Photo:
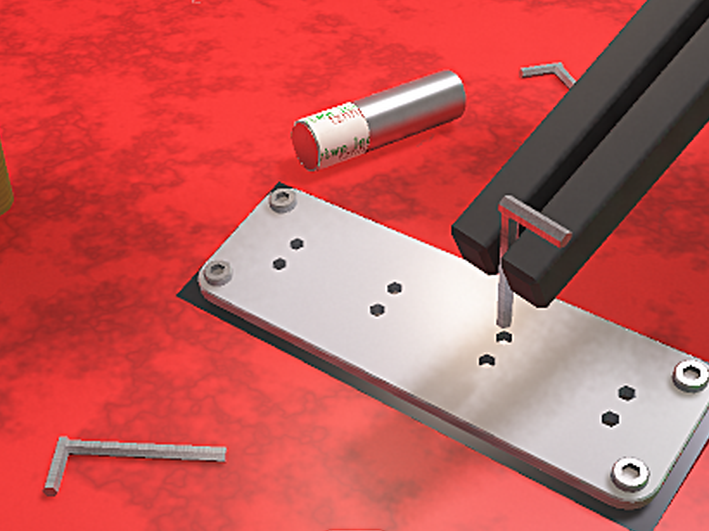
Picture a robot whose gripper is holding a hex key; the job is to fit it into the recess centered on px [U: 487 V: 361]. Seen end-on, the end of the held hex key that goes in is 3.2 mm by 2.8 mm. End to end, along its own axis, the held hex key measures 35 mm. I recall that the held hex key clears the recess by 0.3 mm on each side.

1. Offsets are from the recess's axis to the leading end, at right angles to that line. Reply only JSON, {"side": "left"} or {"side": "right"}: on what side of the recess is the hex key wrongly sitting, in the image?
{"side": "right"}
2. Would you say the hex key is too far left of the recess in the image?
No
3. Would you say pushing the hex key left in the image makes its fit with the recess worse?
No
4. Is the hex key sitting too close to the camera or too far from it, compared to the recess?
Too far
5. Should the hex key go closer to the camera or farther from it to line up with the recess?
Closer
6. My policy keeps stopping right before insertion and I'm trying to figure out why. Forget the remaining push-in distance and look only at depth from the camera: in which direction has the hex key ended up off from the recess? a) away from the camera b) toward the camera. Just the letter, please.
a
